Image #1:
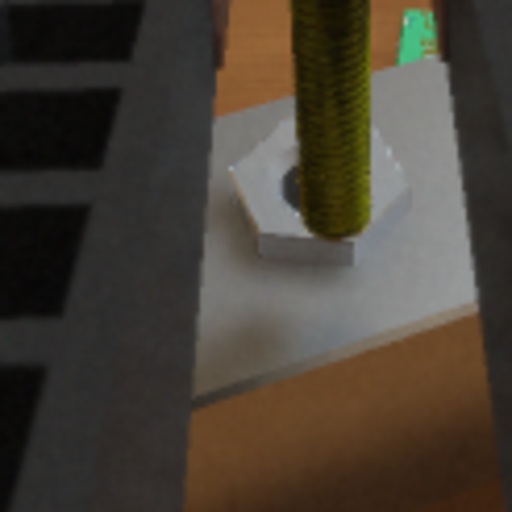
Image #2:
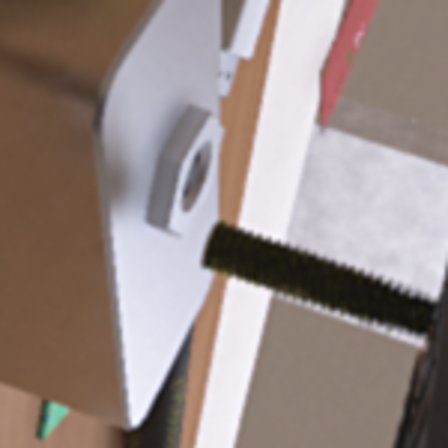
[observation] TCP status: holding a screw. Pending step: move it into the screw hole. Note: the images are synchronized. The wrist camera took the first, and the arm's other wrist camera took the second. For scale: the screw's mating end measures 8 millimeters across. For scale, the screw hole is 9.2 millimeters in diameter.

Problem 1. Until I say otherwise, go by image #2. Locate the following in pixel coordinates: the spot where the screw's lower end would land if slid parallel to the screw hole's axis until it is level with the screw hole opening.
x=162, y=227

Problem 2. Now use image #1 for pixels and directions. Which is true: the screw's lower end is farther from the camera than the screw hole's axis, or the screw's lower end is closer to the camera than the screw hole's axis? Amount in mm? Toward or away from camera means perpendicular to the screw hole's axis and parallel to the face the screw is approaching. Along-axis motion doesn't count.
closer, 13 mm

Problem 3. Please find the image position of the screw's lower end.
x=335, y=215

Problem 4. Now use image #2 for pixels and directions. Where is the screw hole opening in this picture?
x=197, y=176

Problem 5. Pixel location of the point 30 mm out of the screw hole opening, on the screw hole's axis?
x=378, y=237

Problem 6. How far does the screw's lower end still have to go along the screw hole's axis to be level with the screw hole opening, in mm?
8 mm

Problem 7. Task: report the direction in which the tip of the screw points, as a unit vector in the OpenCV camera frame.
[-0.94, -0.31, 0.12]

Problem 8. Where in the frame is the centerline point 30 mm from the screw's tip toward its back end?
x=404, y=310

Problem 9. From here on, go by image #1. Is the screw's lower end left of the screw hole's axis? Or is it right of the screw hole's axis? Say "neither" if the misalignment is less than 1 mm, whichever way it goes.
right

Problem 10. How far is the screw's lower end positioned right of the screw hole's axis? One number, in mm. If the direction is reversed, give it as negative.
2

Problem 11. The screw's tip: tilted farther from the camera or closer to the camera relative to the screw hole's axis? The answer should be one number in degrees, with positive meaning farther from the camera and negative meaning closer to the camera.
0

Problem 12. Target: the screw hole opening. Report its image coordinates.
x=318, y=177

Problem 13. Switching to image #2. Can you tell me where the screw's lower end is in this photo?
x=210, y=243

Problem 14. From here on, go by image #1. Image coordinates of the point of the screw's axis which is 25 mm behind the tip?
x=331, y=42

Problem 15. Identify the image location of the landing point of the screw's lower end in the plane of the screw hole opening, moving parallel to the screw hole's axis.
x=337, y=262
